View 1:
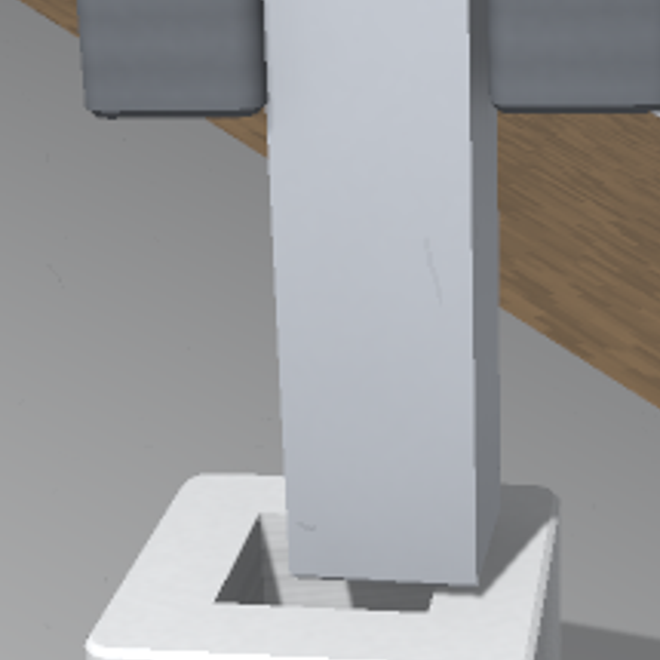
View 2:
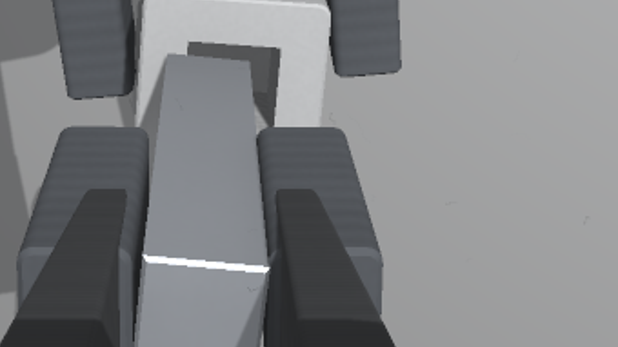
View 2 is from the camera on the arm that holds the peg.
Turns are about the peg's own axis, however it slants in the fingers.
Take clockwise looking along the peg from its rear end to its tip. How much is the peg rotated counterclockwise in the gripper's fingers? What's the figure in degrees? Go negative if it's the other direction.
-5.7
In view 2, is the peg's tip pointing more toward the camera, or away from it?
away
